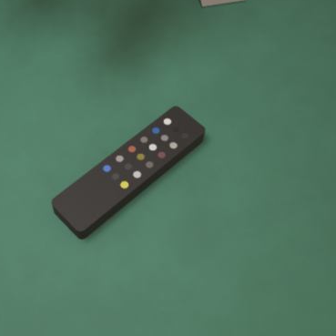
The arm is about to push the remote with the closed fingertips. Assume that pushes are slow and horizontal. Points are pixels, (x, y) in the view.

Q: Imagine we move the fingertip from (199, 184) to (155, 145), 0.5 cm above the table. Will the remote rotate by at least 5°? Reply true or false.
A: true
